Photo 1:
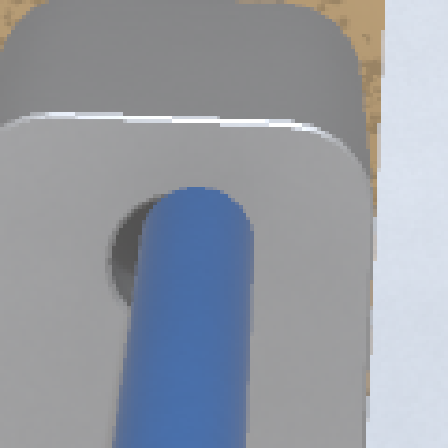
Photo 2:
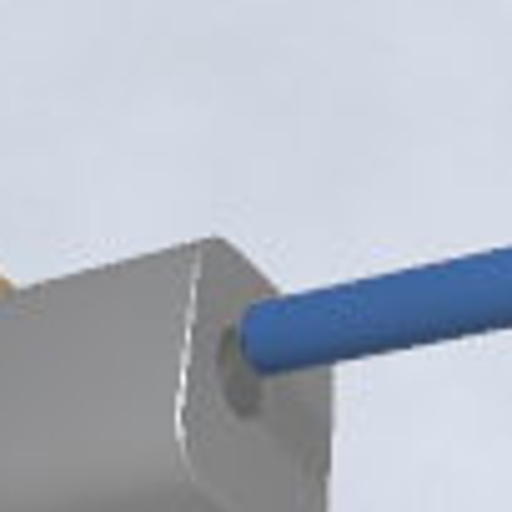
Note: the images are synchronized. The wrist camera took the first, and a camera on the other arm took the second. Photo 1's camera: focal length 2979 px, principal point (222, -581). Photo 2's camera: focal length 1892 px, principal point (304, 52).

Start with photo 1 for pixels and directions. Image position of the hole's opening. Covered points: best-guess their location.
(178, 264)
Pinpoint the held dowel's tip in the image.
(197, 238)
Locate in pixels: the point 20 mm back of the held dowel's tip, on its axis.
(187, 354)
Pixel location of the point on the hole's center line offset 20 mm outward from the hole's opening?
(169, 374)
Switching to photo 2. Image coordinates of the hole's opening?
(242, 372)
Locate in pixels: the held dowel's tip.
(255, 341)
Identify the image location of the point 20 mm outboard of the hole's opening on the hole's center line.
(402, 336)
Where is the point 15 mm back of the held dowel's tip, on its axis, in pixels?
(377, 315)
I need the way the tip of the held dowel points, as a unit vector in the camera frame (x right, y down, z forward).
[-0.88, 0.24, 0.41]
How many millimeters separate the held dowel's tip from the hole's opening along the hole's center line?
3.6 mm
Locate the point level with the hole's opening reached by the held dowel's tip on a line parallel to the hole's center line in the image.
(228, 347)
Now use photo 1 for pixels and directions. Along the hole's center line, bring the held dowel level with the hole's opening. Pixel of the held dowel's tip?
(198, 220)
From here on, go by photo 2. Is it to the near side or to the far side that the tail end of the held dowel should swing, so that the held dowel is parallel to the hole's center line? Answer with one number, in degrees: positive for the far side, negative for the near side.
-1
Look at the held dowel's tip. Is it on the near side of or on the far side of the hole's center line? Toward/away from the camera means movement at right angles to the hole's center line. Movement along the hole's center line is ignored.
Near side
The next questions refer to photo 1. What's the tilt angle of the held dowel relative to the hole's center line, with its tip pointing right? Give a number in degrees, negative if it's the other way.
0
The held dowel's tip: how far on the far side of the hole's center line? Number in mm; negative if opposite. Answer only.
-3.4
